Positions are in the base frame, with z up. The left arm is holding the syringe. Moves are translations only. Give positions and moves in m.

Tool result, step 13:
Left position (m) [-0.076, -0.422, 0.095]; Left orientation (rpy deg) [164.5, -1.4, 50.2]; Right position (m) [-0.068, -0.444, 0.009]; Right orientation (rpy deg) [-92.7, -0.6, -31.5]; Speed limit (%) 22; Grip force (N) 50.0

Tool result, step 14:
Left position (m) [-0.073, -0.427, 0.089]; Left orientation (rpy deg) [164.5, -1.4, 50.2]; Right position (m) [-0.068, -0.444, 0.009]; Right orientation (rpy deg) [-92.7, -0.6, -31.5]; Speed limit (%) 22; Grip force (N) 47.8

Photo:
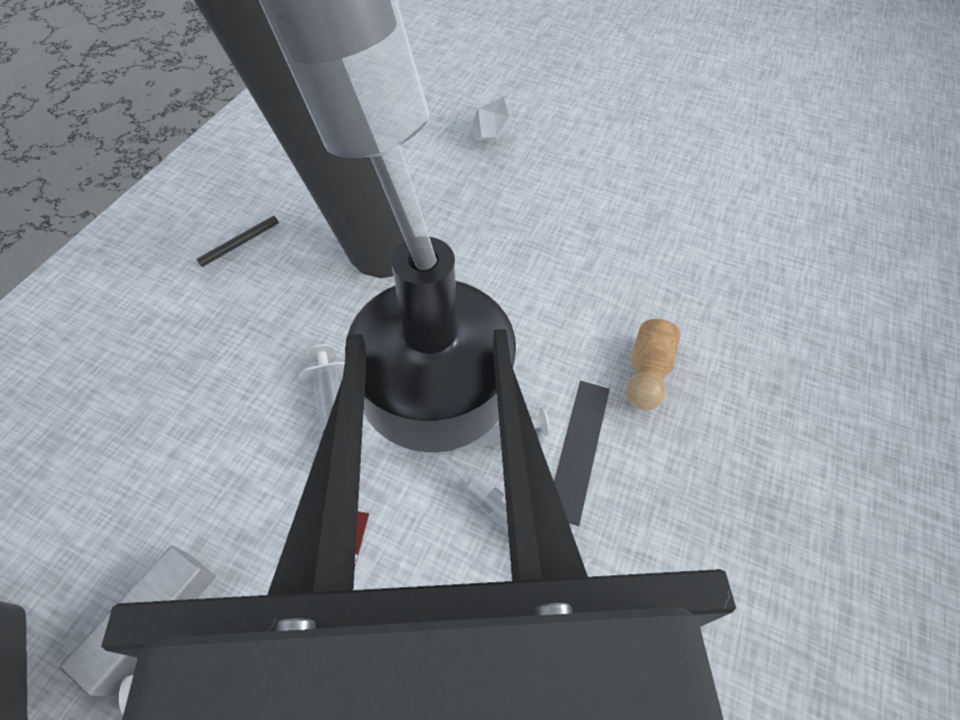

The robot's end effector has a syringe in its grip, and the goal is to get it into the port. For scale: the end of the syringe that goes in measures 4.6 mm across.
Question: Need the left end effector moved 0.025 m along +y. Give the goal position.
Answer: [-0.073, -0.402, 0.089]
